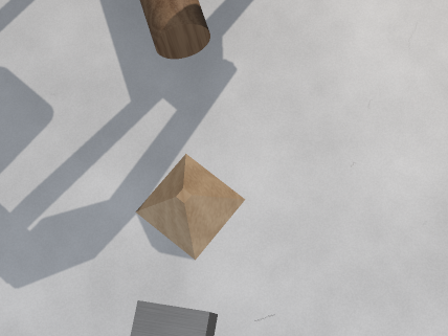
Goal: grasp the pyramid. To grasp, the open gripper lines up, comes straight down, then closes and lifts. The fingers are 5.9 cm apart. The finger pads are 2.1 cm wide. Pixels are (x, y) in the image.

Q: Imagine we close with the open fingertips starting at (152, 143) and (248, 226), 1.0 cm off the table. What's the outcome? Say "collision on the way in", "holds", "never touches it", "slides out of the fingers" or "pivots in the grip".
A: slides out of the fingers
